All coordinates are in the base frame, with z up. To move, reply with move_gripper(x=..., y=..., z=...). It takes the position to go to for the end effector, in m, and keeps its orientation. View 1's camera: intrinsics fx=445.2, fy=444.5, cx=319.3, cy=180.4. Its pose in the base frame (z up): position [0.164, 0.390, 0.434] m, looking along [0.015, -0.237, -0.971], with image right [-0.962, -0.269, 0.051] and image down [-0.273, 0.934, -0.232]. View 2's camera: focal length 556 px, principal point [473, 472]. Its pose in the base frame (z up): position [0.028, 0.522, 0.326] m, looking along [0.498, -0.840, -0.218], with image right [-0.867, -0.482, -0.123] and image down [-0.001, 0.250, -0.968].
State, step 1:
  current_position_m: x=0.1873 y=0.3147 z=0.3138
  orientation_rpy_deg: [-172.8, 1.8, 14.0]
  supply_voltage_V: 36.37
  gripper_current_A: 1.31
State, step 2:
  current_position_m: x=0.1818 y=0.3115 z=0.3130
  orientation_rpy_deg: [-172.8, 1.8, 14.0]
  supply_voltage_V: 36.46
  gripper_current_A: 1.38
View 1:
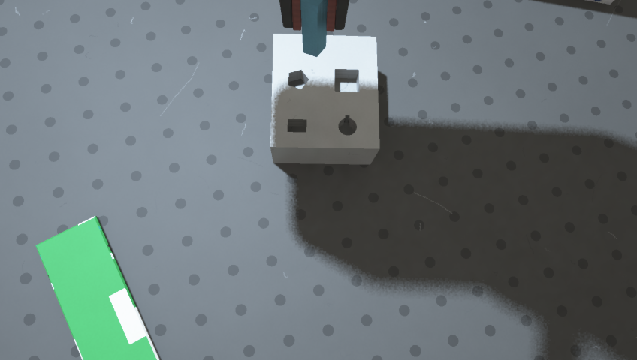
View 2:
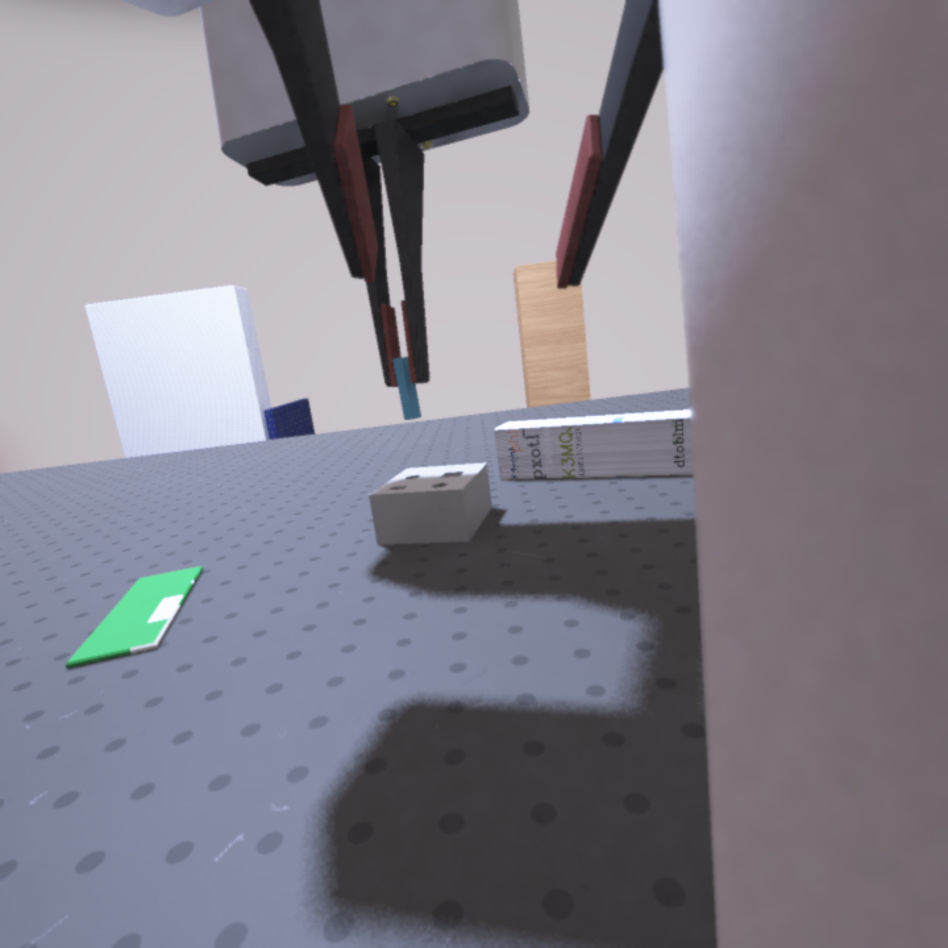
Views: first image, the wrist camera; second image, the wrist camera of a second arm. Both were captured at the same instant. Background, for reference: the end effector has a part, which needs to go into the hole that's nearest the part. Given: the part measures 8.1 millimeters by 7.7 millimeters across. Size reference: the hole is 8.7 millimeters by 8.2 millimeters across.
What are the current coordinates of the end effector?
x=0.1818 y=0.3115 z=0.3130
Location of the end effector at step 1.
x=0.1873 y=0.3147 z=0.3138
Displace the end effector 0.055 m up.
move_gripper(x=0.1818, y=0.3115, z=0.3680)
